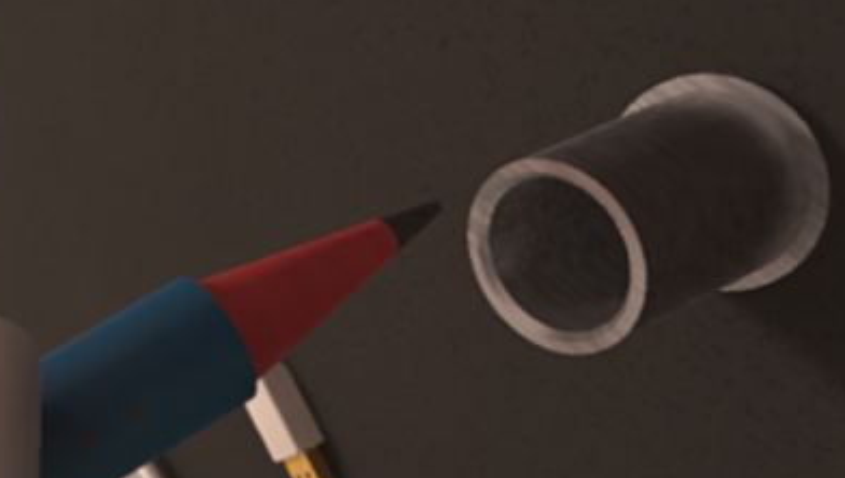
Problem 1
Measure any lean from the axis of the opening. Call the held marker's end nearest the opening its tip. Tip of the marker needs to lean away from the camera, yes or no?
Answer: Yes
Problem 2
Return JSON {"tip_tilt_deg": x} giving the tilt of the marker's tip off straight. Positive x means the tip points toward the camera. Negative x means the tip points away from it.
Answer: {"tip_tilt_deg": 7}
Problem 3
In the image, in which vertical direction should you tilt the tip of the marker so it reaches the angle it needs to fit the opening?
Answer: Down
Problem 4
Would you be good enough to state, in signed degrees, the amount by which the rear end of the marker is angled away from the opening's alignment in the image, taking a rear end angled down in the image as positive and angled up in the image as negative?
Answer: +7°
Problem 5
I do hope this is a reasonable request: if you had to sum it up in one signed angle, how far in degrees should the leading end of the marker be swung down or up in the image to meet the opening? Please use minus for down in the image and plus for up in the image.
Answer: -7°
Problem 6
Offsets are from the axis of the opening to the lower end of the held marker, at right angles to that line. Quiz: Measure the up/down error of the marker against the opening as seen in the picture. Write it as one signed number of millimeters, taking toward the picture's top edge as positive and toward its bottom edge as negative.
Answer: +12.0 mm
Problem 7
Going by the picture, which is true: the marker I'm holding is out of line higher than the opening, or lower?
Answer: higher
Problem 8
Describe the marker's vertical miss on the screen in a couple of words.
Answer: Too far up
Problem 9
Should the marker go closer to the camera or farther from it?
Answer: Closer
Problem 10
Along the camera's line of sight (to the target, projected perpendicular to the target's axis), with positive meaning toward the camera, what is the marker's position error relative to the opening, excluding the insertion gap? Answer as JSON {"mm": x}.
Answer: {"mm": -10.8}
